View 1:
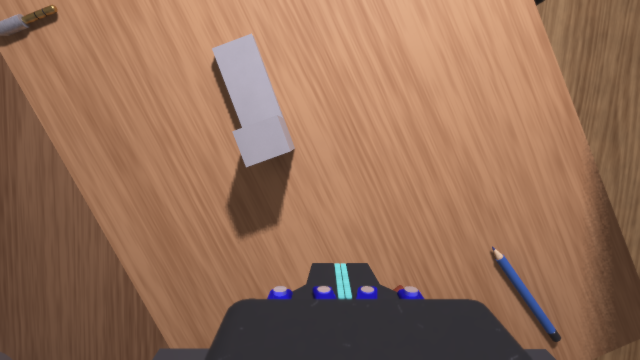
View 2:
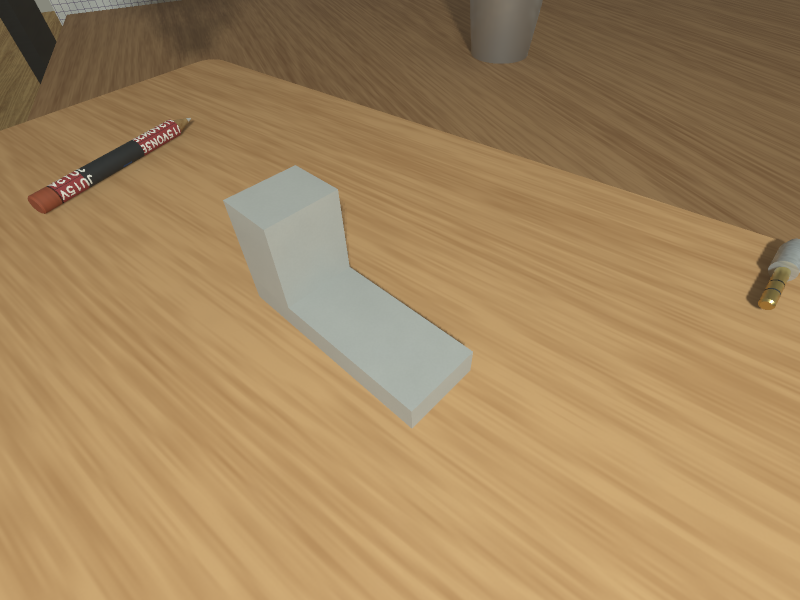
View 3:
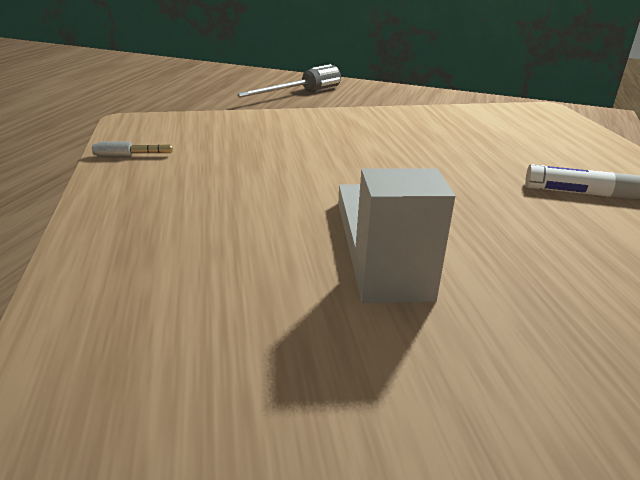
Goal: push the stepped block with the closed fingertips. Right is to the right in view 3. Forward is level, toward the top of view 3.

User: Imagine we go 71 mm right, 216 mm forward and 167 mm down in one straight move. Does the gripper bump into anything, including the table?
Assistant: No.
